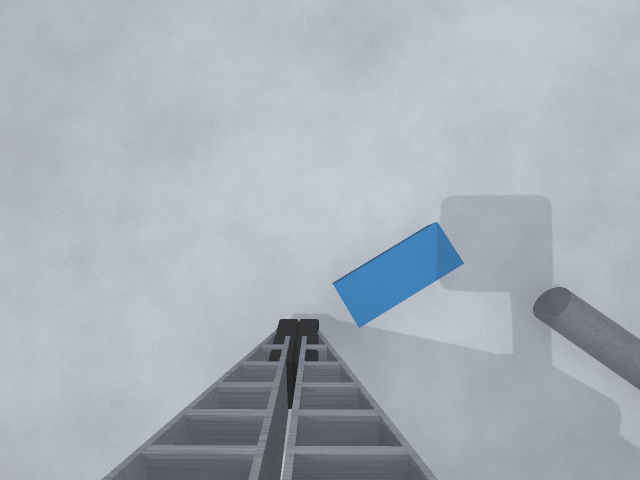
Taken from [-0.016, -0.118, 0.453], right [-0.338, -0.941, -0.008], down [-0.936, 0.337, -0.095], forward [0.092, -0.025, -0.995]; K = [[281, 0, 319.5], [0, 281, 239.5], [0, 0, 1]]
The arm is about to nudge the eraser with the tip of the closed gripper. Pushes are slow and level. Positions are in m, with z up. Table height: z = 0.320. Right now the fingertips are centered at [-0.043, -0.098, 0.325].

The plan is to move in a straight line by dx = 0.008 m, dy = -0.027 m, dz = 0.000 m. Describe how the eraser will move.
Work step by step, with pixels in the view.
The push goes from [299, 339] to [350, 301].
In the view, it goes mostly right.
The center of mass is at [395, 273].
The push's line passes through the center of mass.
Pushing right, through the center of mass, slides it with almost no turn.
Answer: It slides along with almost no turn.
